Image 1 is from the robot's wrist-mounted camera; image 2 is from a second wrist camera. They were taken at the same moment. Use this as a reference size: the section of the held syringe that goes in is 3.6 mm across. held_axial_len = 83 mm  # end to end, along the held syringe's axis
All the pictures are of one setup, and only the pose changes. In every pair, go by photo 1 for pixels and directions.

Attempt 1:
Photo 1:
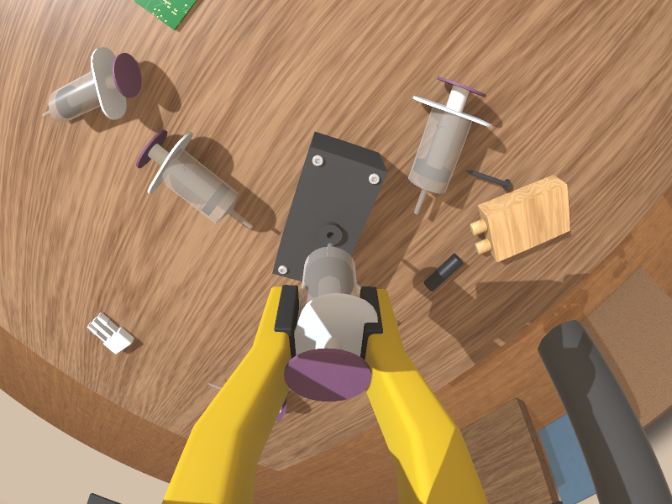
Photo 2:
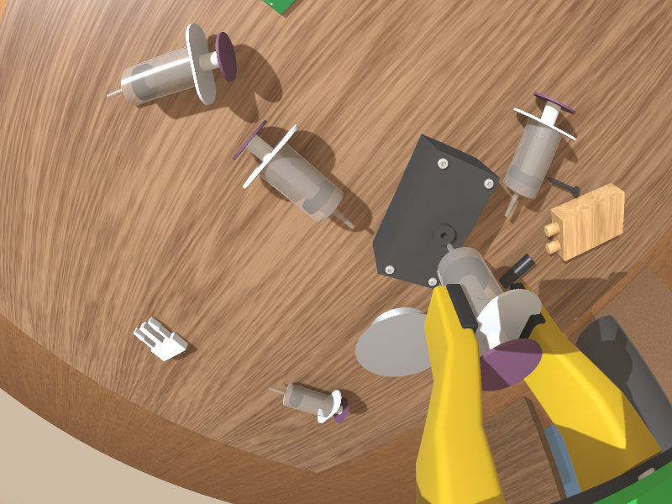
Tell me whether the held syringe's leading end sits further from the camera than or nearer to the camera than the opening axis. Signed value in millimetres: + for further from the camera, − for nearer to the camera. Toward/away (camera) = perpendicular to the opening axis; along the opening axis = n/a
0
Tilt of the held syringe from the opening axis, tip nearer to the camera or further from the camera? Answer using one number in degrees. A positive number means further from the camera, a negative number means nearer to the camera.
0
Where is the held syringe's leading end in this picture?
(330, 245)

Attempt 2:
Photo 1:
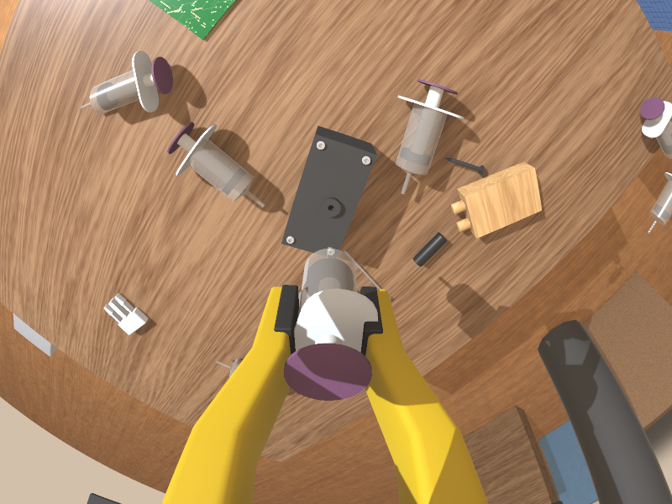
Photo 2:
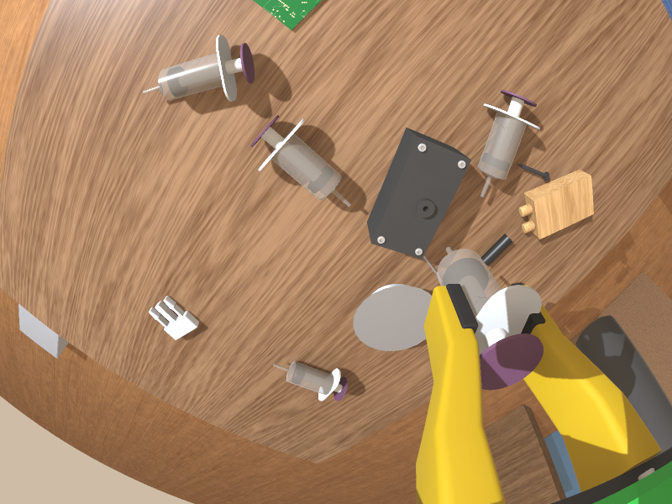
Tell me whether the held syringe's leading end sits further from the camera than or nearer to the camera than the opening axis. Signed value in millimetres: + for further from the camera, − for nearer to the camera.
1
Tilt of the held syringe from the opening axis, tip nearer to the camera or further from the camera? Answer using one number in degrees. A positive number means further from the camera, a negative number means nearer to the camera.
0
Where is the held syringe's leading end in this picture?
(330, 249)

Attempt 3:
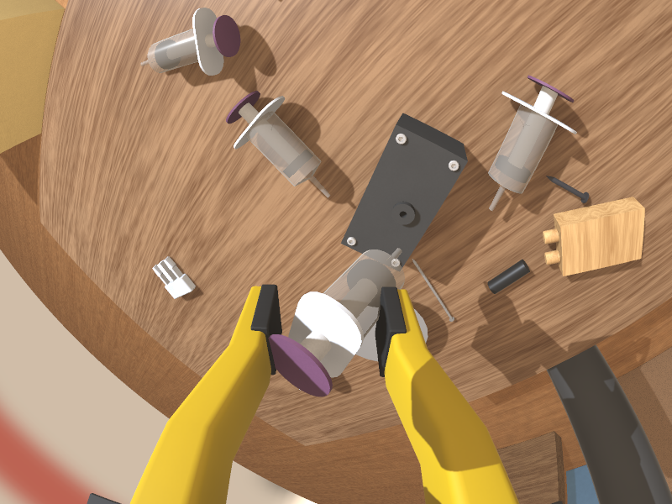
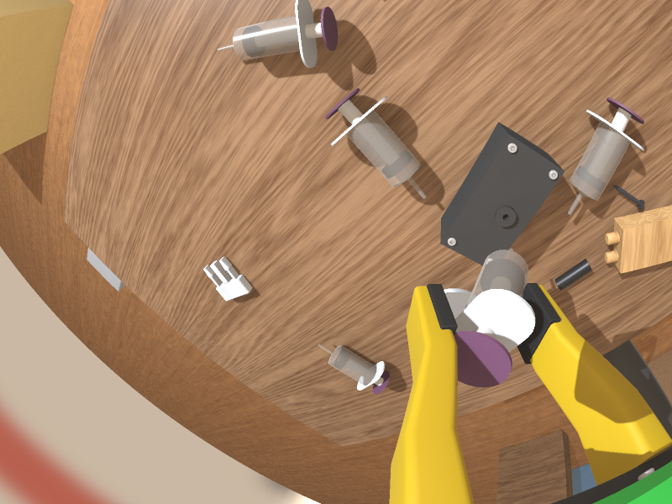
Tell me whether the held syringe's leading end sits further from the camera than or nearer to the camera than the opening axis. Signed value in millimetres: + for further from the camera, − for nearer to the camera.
8
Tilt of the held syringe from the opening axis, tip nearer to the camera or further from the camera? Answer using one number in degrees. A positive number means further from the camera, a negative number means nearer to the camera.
-3
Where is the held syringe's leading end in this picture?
(399, 250)
